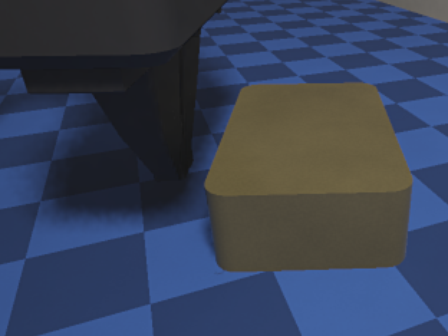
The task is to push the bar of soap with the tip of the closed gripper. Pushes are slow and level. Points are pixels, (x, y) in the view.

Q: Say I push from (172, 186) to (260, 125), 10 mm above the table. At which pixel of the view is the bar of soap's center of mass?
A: (310, 157)

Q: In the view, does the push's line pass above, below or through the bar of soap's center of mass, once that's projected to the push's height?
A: Above it

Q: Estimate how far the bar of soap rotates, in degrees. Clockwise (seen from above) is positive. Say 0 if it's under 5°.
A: 14
